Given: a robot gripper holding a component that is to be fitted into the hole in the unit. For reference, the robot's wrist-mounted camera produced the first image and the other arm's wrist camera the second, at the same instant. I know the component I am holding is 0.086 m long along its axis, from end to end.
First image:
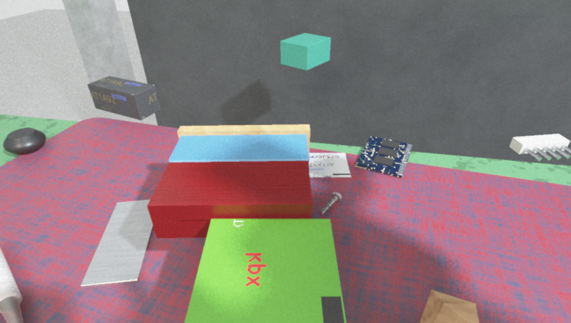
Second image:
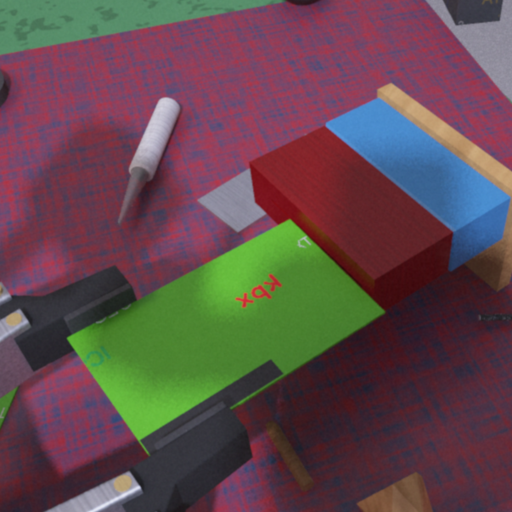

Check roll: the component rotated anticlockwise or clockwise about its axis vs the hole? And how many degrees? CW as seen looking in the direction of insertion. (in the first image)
Clockwise, 1°

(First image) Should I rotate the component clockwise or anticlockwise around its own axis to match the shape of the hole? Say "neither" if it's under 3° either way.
neither

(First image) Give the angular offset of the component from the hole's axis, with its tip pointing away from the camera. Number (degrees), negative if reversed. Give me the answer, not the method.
0

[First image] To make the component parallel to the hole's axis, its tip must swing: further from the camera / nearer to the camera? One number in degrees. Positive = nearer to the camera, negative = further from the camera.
0

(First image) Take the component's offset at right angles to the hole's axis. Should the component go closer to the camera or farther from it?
Farther
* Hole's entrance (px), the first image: (239, 220)
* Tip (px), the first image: (270, 219)
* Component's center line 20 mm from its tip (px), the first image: (269, 253)
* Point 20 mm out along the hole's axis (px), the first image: (234, 253)
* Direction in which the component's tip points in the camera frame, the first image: [0.00, -0.55, 0.83]
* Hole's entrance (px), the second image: (314, 241)
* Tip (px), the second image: (335, 263)
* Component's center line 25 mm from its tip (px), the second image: (275, 298)
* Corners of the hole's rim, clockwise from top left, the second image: (273, 200), (360, 283), (360, 285), (273, 203)
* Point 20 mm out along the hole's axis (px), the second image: (268, 267)
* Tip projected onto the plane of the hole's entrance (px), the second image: (339, 261)
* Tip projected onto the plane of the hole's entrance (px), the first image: (270, 216)
